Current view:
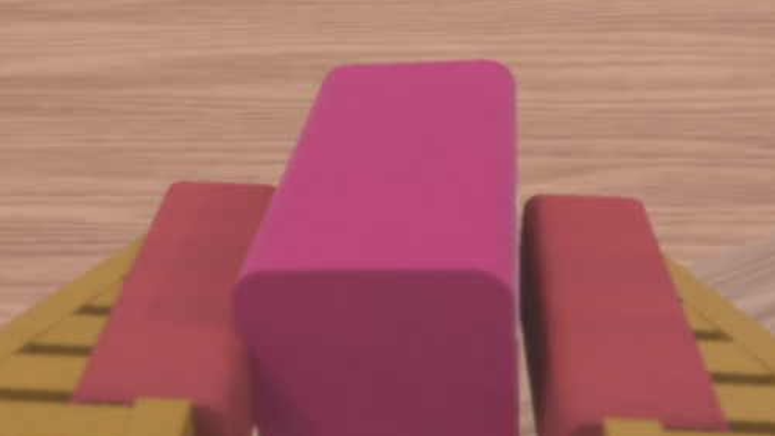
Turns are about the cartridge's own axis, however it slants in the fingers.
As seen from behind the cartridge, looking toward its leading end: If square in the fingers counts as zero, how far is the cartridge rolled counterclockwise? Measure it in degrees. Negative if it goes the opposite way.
6.0
